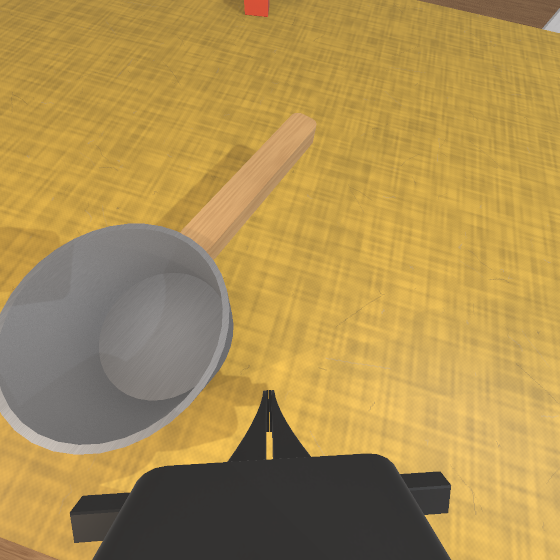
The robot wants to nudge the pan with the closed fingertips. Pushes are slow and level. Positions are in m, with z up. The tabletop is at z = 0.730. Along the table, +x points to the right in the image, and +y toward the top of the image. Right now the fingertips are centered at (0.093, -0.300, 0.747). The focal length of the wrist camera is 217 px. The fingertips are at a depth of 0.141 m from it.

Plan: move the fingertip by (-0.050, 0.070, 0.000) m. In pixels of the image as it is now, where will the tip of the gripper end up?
(203, 289)

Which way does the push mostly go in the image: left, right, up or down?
up

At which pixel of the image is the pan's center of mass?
(163, 313)

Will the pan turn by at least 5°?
Yes
